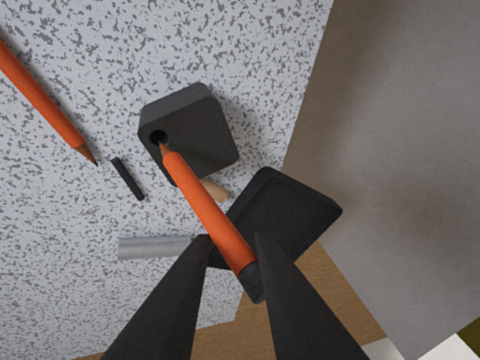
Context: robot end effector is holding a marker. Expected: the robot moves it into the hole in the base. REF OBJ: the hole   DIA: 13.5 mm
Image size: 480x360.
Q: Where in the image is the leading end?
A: [159, 141]
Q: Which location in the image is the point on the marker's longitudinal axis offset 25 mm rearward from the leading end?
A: [171, 158]
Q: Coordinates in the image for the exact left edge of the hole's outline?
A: [150, 138]
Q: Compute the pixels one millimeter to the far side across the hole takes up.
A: 1.2
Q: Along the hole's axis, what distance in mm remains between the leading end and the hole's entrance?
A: 5 mm
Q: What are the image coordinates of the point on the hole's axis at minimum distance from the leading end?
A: [159, 141]
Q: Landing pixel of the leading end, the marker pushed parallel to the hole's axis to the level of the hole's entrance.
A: [159, 139]
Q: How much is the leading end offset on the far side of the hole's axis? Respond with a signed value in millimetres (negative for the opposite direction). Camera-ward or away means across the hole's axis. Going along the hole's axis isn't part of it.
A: 0
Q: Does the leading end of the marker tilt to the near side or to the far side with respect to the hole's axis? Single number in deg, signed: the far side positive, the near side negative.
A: -5
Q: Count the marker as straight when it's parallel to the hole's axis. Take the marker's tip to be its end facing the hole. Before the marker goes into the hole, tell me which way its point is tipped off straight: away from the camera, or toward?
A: Toward
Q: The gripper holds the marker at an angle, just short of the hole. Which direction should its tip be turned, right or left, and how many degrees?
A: Right, 18 degrees
